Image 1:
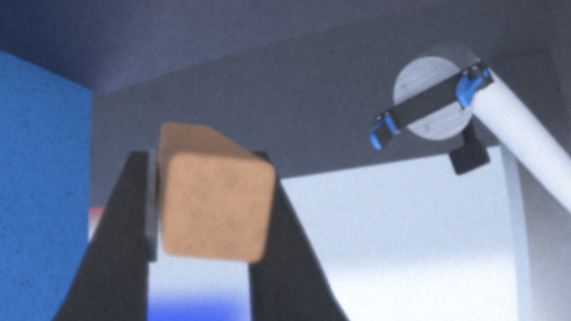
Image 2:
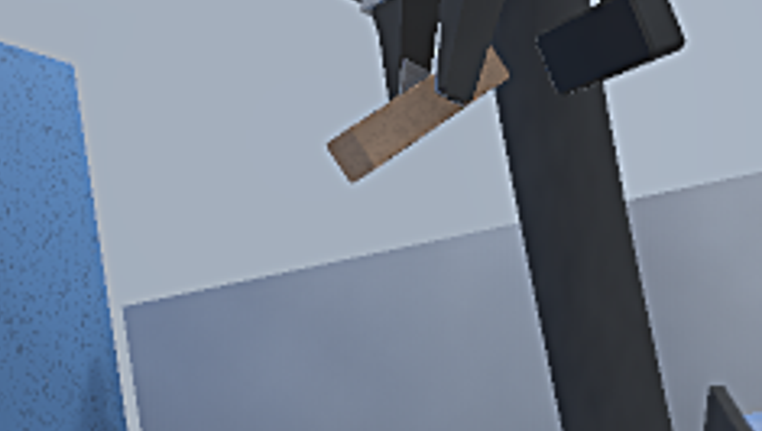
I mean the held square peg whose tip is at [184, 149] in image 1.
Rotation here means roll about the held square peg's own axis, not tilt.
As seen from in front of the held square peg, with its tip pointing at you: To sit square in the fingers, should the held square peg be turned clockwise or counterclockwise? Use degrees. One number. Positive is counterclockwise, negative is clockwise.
-7
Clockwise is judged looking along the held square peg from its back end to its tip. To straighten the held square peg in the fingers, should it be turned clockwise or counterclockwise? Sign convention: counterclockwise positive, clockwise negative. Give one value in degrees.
7
